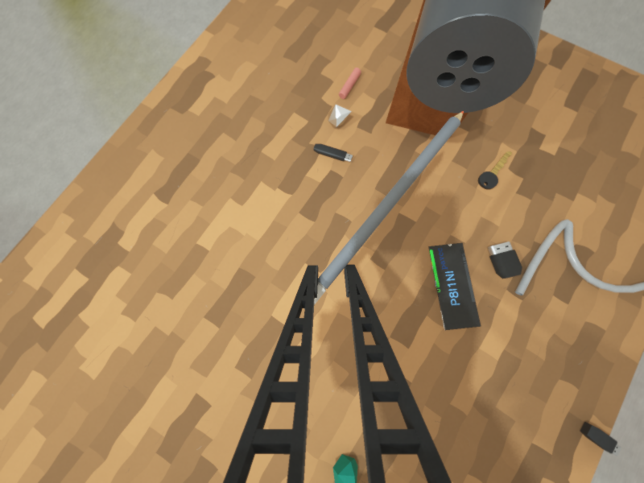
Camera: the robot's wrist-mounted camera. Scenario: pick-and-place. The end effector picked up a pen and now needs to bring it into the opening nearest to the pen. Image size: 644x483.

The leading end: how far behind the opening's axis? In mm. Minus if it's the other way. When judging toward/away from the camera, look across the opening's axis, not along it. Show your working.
Leading end at [463, 111], opening at [470, 85]
Gap along the axis ≈ 21.9 mm
Pushed straight in, it lands at [469, 81]
Its miss has a component of 3.7 px toward the viewer
Scale that way ≈ 1.33 px/mm
Offset = 3.7 / 1.33 = 2.8 mm
Final answer: -2.8

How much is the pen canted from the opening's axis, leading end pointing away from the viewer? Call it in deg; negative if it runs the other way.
9

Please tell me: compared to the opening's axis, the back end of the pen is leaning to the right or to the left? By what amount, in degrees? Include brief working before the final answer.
Leading end at [463, 111]
50 mm back along its center line: [415, 169]
If it were straight, that would be at [446, 185]
The difference has a component of 33.3 px to the left
At about 1.85 px/mm, that's 33.3 / 1.85 = 18.0 mm
Its back end leans asin(18.0 / 50) = 21° that way, so its leading end points to the right
Final answer: left, 21°

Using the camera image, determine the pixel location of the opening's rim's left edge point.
[460, 85]

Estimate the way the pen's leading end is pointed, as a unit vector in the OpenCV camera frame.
[0.64, -0.75, 0.17]

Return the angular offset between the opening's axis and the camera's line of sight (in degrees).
46°

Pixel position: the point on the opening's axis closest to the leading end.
[463, 114]
